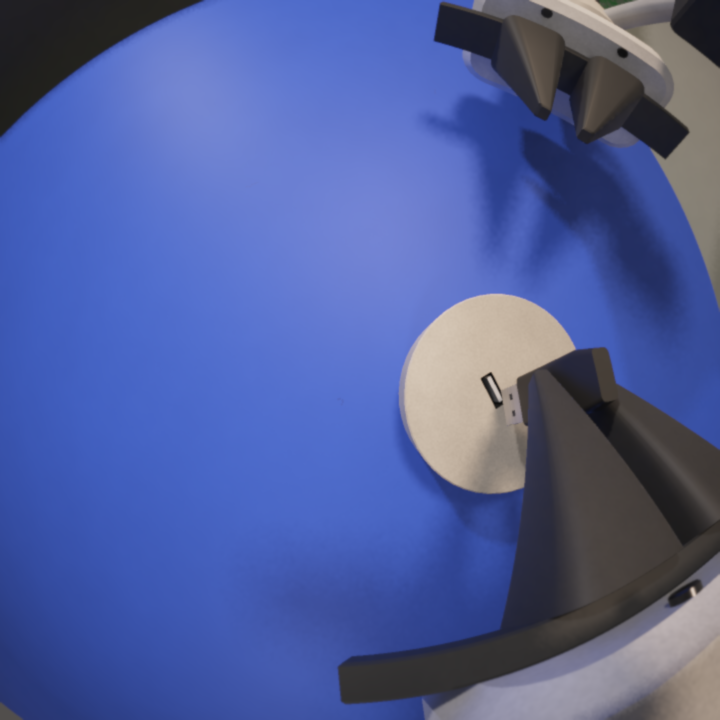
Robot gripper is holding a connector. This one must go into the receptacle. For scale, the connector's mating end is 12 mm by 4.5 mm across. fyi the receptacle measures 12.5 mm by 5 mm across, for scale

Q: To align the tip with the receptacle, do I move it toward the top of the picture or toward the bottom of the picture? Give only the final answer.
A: up
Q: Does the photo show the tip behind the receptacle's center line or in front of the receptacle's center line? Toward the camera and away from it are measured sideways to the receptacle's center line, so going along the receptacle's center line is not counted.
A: behind
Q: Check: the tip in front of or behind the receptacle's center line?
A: behind
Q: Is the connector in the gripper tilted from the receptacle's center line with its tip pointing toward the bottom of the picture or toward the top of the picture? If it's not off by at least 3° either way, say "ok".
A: down
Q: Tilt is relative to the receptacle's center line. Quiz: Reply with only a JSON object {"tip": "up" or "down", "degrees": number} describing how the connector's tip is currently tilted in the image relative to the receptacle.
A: {"tip": "down", "degrees": 13}
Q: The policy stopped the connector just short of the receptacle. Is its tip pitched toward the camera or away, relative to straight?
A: Its tip is pitched toward the camera.
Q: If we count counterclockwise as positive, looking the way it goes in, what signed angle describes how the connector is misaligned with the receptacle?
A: -24°
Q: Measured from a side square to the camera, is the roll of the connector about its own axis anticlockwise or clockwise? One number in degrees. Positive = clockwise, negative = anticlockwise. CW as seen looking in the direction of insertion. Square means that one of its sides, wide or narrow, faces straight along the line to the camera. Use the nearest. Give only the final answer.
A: 7
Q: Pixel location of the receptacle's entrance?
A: [493, 390]
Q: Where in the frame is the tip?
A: [509, 407]
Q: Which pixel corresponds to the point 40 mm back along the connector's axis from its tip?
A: [592, 378]
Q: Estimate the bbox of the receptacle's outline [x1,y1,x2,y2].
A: [479, 371, 507, 409]
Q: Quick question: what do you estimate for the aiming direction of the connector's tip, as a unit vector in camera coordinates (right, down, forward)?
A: [-0.11, 0.28, 0.95]
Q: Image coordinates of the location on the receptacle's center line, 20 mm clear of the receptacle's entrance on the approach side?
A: [518, 391]
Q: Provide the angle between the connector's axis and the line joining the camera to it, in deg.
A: 32°
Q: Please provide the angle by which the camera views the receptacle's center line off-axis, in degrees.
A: 22°
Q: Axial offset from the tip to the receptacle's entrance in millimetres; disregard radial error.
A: 6.8 mm
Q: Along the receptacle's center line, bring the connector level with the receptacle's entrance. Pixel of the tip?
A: [501, 405]
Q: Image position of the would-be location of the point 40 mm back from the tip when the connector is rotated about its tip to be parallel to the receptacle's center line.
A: [579, 417]
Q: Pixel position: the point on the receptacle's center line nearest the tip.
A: [501, 390]
